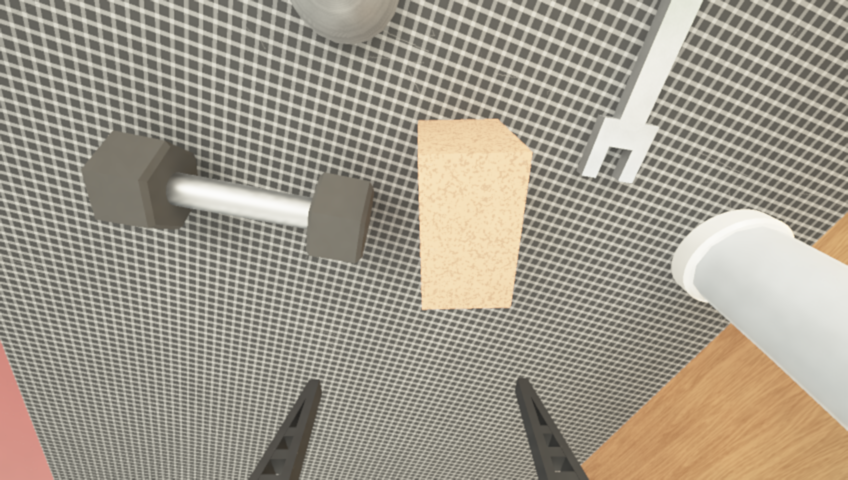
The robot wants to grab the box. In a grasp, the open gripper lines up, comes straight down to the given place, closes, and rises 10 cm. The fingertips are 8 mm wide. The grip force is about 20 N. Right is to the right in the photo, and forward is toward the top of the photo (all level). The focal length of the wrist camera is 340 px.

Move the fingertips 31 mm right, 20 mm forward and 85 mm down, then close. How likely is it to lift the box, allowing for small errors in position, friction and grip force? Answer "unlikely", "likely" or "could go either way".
could go either way
